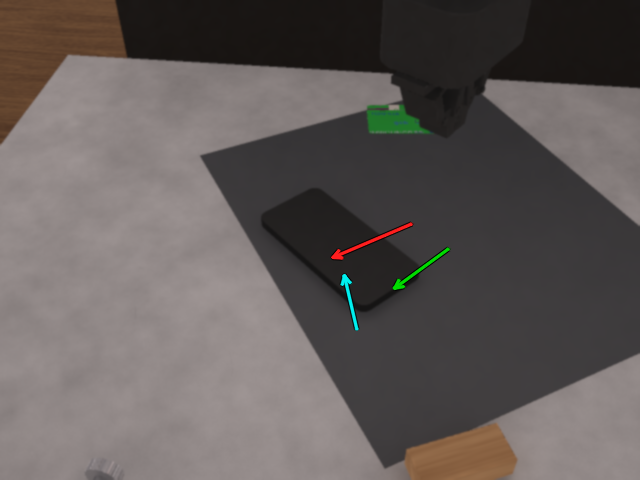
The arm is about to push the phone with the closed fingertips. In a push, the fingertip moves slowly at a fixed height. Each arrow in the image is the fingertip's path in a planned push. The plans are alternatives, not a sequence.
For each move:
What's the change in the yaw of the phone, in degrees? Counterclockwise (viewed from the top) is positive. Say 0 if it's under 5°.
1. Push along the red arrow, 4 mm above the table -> -25
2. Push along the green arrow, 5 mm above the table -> -26
